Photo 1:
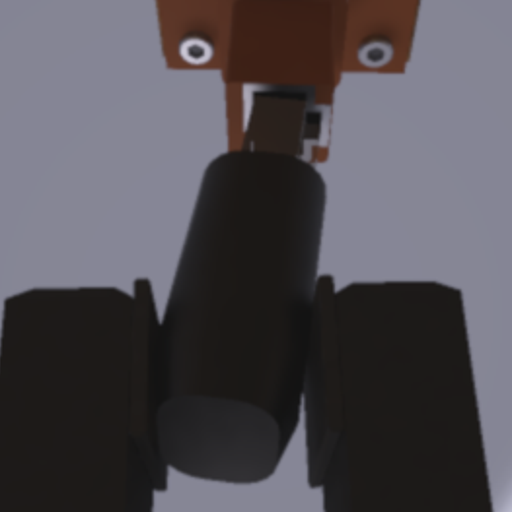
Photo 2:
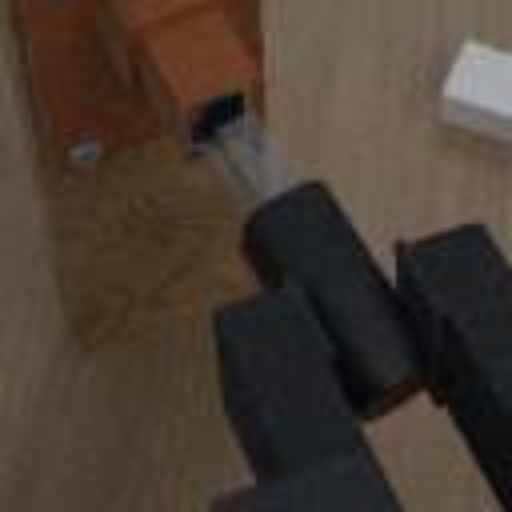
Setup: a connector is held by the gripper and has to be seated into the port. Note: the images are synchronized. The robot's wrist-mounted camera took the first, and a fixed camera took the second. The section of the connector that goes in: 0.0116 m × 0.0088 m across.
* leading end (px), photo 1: x=278, y=135
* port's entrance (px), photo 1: x=278, y=124
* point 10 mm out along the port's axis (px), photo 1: x=276, y=182
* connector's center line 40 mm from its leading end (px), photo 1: x=231, y=373
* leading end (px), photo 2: x=231, y=137
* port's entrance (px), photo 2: x=224, y=122
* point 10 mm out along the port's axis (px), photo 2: x=251, y=169
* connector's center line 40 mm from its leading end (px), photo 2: x=367, y=350
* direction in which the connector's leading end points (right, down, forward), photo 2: [-0.53, -0.78, 0.34]
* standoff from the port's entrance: 0.27 cm
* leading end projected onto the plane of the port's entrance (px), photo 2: x=224, y=124
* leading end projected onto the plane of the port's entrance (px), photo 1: x=278, y=120
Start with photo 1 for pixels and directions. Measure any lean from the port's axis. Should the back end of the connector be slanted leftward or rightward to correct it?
It should be slanted rightward.
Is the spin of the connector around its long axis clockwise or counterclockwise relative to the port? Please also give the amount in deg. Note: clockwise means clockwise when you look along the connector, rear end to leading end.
clockwise, 2 deg
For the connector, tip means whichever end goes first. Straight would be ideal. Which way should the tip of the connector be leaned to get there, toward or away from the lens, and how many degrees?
Toward the lens, 10°
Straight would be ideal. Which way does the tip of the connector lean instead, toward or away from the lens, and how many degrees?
Away from the lens, 10°
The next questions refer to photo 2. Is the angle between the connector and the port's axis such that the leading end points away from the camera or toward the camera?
toward
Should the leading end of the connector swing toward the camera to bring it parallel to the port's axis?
no
